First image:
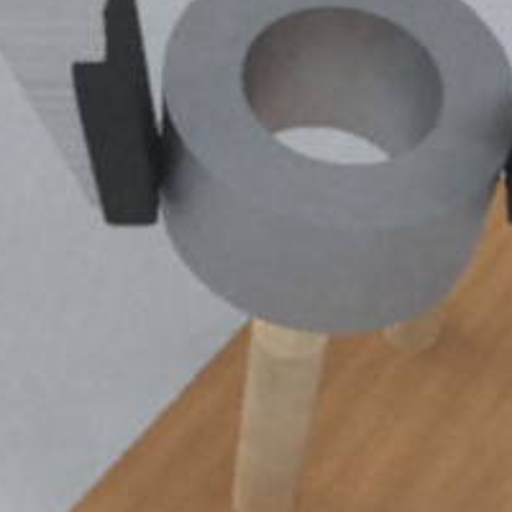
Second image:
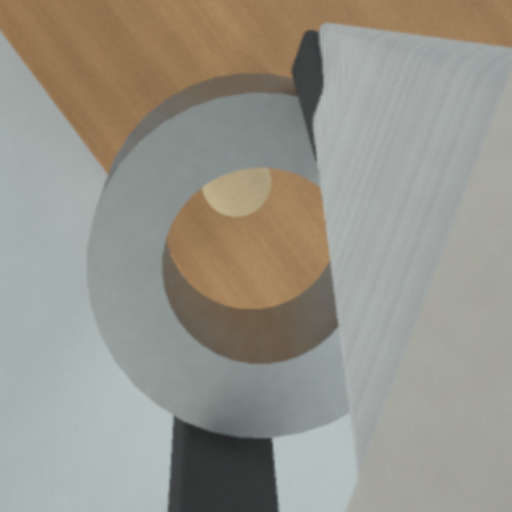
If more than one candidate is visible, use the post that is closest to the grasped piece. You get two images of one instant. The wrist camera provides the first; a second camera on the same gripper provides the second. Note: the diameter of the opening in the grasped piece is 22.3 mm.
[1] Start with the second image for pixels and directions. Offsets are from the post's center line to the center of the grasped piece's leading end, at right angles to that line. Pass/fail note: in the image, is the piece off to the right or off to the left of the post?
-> Off to the right
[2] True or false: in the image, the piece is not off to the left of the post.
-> True
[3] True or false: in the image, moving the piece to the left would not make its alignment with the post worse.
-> True
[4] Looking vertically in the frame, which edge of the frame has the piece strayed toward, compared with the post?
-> The top edge
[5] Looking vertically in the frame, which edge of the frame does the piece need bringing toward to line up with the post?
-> The bottom edge
